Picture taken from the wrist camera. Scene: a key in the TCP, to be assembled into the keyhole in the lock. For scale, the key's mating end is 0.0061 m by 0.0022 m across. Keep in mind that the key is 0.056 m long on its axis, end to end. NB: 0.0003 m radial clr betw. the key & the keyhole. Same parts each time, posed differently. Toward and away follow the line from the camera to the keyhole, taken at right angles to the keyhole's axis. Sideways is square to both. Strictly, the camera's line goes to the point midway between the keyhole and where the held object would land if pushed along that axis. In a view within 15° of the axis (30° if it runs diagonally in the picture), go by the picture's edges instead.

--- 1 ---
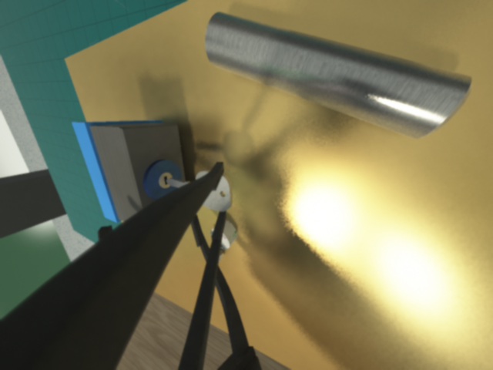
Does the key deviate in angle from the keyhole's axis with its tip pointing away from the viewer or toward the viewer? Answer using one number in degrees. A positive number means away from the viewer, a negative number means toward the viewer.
0
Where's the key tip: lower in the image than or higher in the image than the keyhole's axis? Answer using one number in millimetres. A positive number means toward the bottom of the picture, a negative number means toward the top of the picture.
0.0
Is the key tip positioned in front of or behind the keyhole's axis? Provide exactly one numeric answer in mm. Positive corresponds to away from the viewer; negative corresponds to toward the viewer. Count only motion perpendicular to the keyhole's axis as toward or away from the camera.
0.0
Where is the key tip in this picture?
(167, 180)
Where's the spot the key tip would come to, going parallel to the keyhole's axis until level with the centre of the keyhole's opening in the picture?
(166, 180)
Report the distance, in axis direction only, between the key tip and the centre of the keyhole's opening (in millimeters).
1.8 mm

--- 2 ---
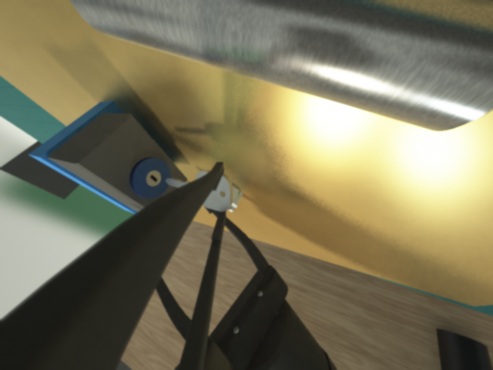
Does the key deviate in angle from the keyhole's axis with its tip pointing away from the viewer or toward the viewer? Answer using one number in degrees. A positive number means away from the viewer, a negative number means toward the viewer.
-1
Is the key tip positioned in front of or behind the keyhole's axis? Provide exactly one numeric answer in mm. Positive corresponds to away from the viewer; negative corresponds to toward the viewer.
3.6
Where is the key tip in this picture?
(166, 180)
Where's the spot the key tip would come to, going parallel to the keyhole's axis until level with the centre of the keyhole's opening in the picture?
(158, 178)
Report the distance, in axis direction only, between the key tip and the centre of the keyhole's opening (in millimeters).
9.7 mm

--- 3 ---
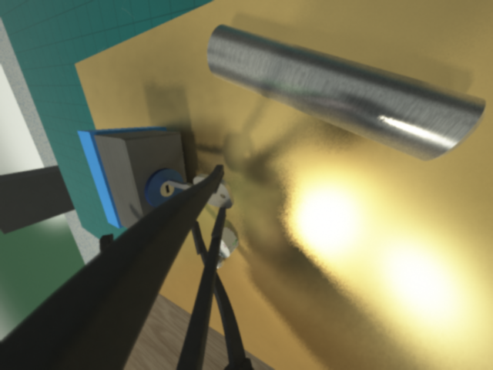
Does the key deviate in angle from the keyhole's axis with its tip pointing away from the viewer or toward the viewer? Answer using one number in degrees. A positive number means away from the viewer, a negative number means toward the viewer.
-2
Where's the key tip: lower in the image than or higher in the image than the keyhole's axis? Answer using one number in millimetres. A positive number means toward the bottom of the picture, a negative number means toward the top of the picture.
-5.4
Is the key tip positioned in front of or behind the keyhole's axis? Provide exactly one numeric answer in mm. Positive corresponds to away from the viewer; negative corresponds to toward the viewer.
-2.1
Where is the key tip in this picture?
(167, 181)
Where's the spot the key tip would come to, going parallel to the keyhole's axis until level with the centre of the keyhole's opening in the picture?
(167, 181)
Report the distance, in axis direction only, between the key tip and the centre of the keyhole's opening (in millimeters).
0.2 mm

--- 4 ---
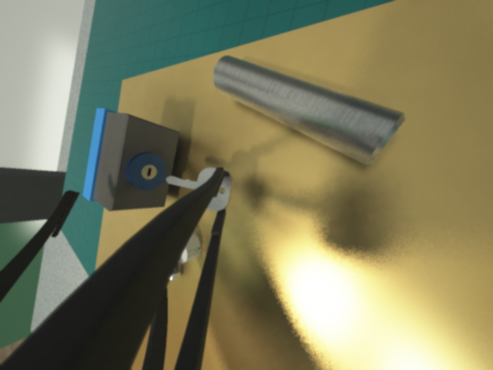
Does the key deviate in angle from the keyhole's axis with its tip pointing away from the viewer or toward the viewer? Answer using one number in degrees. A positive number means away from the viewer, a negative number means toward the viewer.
-6
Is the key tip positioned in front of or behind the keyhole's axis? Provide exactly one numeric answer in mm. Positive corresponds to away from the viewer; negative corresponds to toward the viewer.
1.3
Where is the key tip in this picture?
(167, 178)
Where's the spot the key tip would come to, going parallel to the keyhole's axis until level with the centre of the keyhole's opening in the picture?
(150, 172)
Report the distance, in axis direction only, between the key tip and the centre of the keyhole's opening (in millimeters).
23.5 mm

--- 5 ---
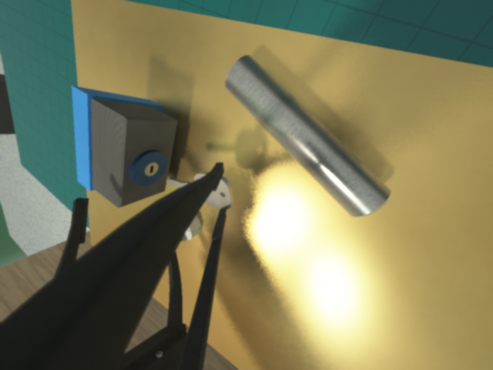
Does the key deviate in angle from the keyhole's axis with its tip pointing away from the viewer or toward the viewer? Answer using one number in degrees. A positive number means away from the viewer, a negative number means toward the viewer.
15
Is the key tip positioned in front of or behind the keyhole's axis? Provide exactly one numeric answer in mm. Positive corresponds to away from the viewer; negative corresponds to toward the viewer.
-4.5
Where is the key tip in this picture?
(167, 180)
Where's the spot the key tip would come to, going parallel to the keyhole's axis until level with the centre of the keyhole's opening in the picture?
(147, 167)
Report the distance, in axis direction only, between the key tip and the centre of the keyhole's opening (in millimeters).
21.9 mm
